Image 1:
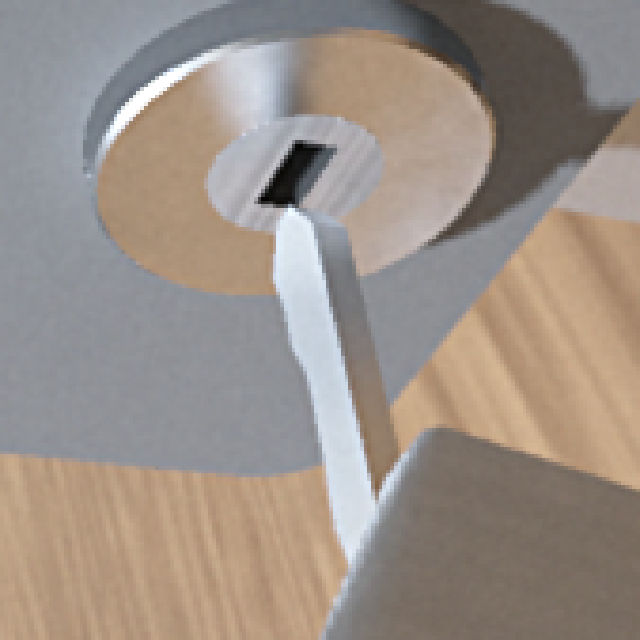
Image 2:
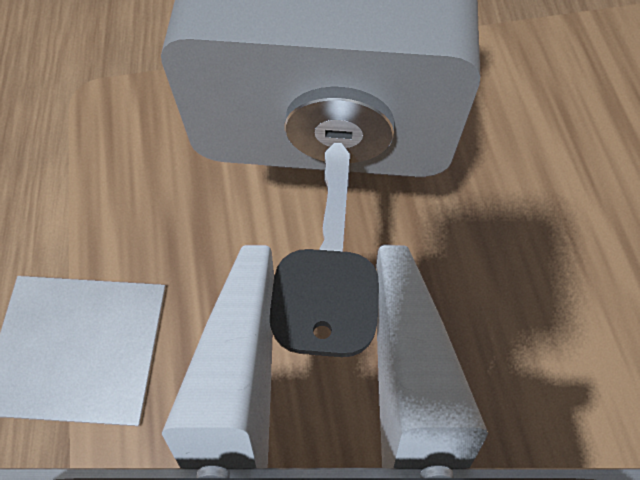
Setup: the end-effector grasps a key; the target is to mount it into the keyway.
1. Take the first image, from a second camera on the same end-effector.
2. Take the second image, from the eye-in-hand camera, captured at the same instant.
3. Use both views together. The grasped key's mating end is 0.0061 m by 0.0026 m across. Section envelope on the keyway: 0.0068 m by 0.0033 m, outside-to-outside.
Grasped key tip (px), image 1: (301, 217)
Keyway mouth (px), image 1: (296, 175)
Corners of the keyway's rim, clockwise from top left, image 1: (295, 138), (340, 146), (297, 210), (253, 203)
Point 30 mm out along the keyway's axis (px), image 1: (381, 559)
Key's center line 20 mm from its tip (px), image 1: (358, 470)
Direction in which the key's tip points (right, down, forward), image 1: [-0.20, -0.86, 0.48]
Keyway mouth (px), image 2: (338, 134)
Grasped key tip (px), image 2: (337, 145)
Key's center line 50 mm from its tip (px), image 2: (321, 342)
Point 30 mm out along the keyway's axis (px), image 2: (329, 242)
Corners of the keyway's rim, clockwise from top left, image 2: (325, 129), (352, 131), (352, 139), (325, 137)
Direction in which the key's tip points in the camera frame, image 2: [0.08, -0.90, 0.42]
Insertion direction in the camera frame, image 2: [0.08, -0.90, 0.42]
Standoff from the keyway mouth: 3.7 mm
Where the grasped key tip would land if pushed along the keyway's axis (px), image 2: (338, 133)
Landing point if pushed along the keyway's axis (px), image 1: (291, 174)
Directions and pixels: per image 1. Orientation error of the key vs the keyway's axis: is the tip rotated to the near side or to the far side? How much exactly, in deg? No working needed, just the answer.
0 degrees
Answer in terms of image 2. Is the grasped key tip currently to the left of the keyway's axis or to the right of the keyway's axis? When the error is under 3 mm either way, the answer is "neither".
neither
